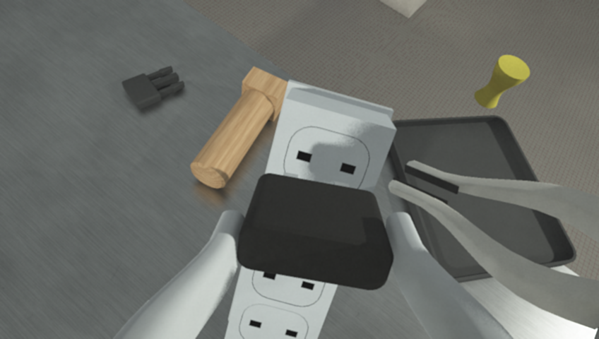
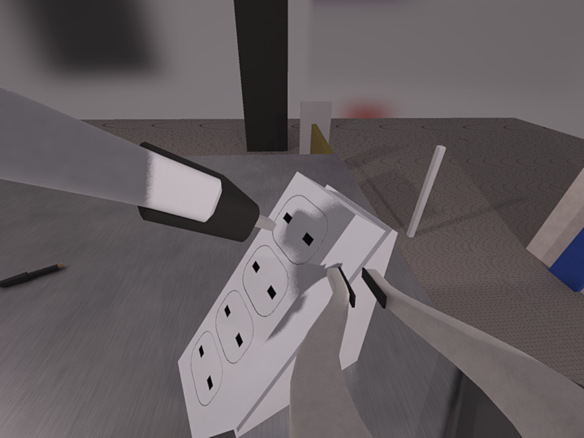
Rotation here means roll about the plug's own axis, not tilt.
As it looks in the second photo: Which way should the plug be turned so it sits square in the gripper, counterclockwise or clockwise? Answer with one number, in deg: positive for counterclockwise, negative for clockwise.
+11
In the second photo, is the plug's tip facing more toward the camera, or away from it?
Away
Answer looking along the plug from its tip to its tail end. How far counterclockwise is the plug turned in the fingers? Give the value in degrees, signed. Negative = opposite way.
+11
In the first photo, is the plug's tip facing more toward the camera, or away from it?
Away
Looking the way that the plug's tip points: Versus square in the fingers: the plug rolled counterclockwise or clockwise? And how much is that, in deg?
11 degrees clockwise
